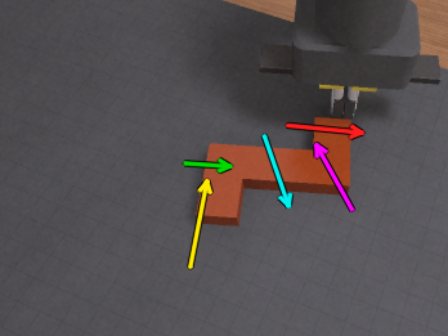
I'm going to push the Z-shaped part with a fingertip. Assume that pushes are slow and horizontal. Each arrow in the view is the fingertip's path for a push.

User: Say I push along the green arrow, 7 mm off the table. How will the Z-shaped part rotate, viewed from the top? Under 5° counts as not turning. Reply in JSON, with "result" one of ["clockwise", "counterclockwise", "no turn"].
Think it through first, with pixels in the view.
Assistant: The push goes from (185, 163) to (229, 166).
In the view, it goes mostly right.
The center of mass is at (278, 169).
The push's line passes through the center of mass.
Pushing right, through the center of mass, slides it with almost no turn.
Answer: {"result": "no turn"}
